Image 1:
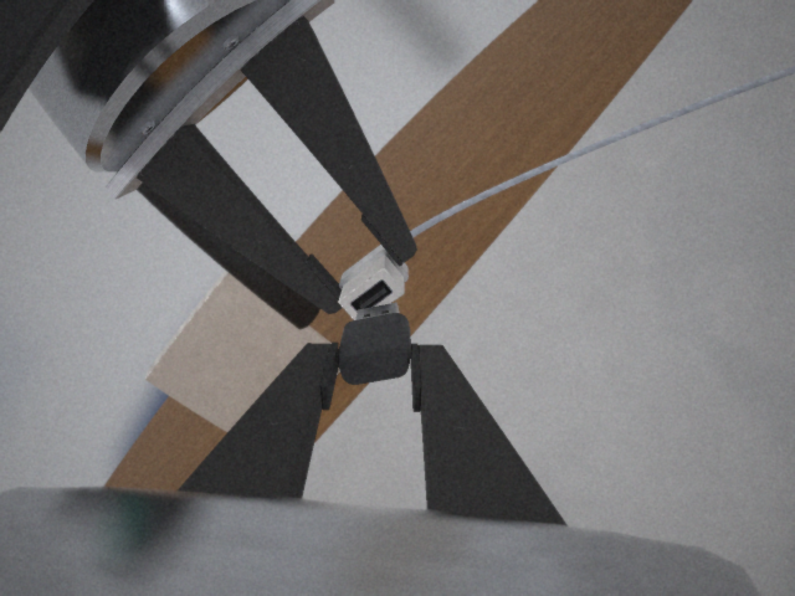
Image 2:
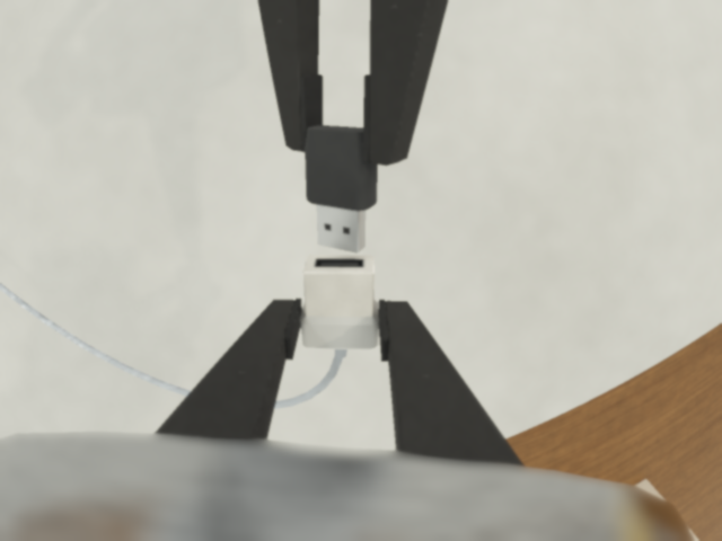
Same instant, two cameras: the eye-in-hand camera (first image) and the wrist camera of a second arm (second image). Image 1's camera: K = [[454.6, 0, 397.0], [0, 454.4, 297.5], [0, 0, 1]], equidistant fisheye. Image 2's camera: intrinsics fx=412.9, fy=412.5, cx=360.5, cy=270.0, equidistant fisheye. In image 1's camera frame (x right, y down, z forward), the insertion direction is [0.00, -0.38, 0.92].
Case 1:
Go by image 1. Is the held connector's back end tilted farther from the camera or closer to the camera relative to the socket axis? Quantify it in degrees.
0 deg
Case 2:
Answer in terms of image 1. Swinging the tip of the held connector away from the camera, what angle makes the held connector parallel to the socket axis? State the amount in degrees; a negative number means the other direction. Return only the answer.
0
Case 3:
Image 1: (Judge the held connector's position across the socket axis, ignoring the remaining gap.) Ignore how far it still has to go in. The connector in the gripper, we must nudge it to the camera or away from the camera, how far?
To the camera, 3.2 mm.
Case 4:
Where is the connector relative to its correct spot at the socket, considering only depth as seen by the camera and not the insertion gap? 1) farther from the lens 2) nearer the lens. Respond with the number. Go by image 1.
1
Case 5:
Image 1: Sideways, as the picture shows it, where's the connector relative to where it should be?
Too far right
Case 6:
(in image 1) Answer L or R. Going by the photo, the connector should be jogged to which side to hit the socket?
L
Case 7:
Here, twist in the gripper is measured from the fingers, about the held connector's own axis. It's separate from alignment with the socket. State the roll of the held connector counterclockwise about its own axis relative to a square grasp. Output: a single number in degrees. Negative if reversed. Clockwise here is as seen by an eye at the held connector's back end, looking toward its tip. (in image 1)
13
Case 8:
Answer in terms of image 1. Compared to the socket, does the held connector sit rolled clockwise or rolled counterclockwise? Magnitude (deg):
clockwise, 25 deg
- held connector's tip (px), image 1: [378, 312]
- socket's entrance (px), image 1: [371, 297]
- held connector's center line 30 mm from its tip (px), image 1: [373, 365]
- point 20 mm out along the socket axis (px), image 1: [366, 327]
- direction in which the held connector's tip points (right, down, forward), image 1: [0.00, -0.39, 0.92]
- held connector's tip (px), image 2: [341, 246]
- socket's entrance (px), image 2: [339, 263]
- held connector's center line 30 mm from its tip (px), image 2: [341, 131]
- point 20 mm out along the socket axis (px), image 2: [338, 187]
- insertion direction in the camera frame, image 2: [-0.01, 0.89, 0.46]
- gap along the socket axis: 2.8 mm
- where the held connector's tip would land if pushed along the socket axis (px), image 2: [341, 255]
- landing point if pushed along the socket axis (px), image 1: [379, 308]
